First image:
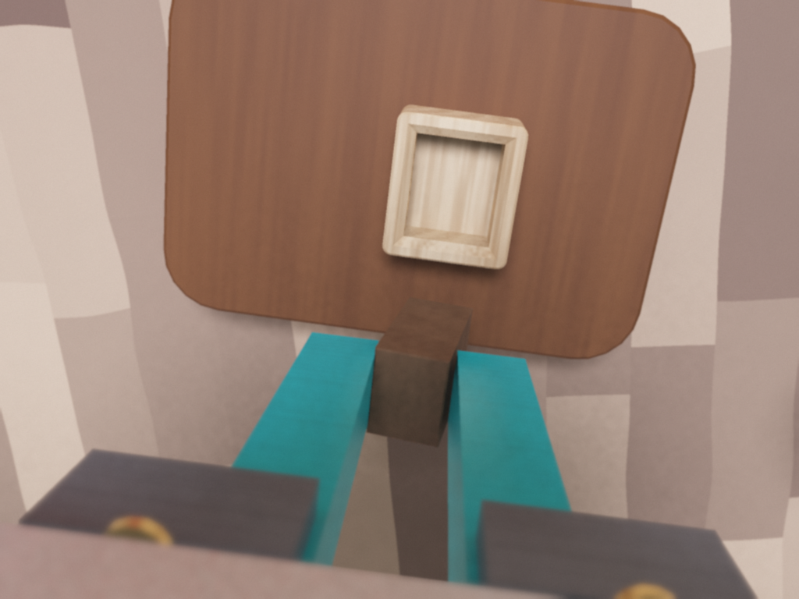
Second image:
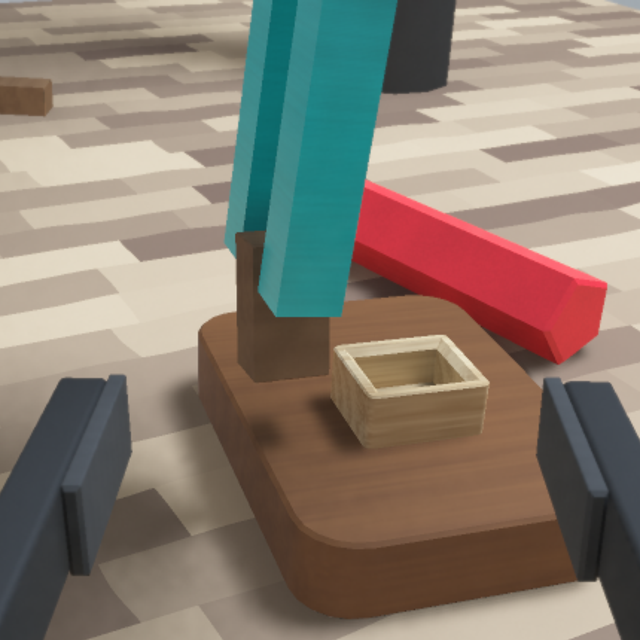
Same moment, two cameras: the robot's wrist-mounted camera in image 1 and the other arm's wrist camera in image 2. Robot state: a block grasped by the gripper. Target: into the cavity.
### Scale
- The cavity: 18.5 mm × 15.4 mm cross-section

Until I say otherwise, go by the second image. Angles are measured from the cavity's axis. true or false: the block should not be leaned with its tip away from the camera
false
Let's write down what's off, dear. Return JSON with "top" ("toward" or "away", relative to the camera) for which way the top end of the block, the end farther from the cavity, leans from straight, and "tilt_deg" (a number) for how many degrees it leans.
{"top": "away", "tilt_deg": 8}
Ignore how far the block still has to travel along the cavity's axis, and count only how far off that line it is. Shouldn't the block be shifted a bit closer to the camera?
No
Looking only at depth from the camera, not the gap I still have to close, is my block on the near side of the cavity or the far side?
It's on the near side.
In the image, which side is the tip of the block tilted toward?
Right
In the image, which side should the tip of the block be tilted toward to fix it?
Left
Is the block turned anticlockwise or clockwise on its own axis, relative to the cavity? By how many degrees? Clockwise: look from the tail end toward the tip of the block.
Anticlockwise, 1 deg
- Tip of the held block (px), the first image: [436, 339]
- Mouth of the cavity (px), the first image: [453, 193]
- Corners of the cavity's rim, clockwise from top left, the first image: [415, 133], [506, 145], [489, 250], [402, 238]
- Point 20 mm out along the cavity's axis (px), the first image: [452, 221]
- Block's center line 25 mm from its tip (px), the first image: [407, 396]
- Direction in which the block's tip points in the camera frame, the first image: [0.22, -0.30, 0.93]
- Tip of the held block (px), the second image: [282, 369]
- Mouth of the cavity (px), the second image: [410, 363]
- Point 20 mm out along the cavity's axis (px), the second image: [419, 270]
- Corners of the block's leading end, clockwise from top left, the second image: [237, 364], [309, 356], [329, 375], [254, 383]
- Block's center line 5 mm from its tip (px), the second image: [282, 344]
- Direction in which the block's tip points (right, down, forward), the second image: [0.00, 0.93, 0.37]
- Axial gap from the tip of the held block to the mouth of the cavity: 2 mm
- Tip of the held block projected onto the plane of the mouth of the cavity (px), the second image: [282, 379]
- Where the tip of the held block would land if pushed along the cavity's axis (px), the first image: [436, 335]
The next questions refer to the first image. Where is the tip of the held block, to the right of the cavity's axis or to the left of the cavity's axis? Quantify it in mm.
Left, 2 mm
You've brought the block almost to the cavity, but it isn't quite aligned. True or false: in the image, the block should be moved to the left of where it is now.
False
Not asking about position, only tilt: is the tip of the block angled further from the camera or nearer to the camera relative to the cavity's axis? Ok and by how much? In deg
Further, 1 deg
